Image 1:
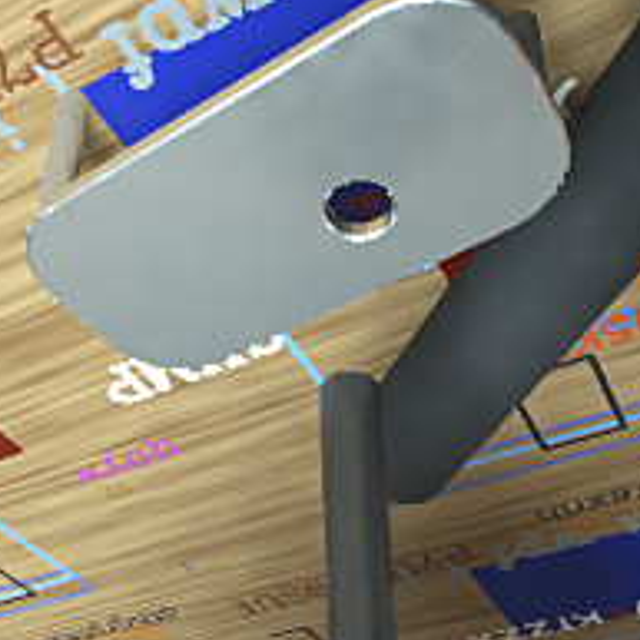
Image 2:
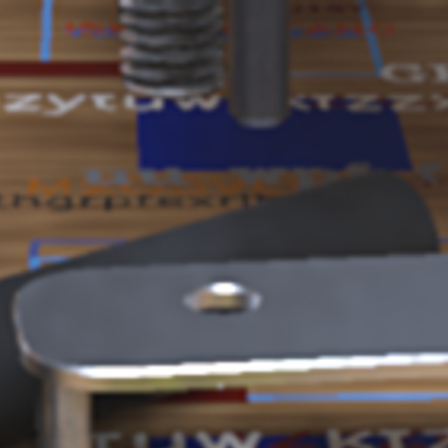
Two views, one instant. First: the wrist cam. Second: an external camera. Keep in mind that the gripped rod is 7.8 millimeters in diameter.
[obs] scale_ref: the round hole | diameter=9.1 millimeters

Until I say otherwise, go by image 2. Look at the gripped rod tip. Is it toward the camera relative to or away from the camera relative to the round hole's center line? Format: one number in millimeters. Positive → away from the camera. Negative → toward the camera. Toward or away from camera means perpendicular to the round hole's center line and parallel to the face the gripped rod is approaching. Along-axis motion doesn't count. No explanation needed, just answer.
+7
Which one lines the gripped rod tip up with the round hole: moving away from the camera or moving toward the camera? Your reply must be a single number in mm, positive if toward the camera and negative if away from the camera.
+7
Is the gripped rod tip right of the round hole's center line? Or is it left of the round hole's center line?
right
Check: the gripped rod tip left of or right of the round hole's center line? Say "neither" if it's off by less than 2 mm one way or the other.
right
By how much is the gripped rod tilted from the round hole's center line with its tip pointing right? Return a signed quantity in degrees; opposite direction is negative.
0
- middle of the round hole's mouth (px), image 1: (359, 210)
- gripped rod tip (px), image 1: (349, 382)
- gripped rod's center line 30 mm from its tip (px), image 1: (360, 597)
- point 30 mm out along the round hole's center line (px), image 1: (362, 392)
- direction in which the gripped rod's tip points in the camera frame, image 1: [-0.02, -0.89, 0.45]
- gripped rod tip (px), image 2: (260, 121)
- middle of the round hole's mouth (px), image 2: (223, 299)
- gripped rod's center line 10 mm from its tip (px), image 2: (259, 43)
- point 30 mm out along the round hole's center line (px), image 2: (221, 72)
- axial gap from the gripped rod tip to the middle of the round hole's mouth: 22 mm
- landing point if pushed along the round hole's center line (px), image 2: (259, 280)
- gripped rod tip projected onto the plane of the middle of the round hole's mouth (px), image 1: (347, 259)
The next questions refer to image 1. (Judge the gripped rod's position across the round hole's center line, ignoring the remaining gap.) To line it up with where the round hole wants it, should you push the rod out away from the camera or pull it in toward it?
Pull in
